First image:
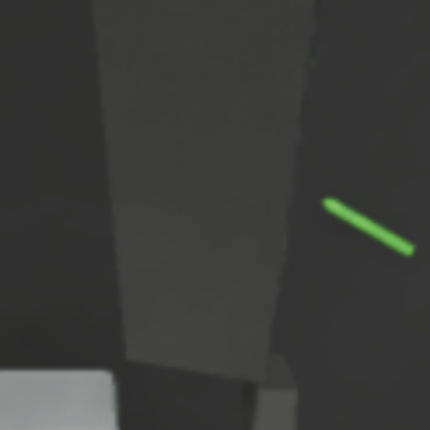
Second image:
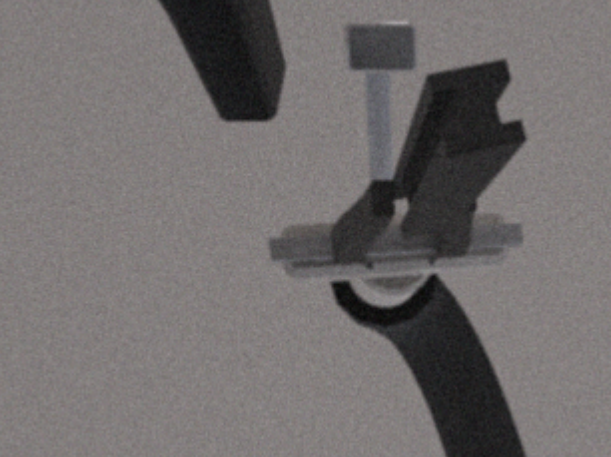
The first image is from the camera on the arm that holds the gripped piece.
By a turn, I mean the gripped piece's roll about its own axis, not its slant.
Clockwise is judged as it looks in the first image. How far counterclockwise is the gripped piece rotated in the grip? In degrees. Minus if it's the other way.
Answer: -10
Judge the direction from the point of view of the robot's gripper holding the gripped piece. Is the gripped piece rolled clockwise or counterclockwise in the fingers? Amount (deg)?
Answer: 10° clockwise
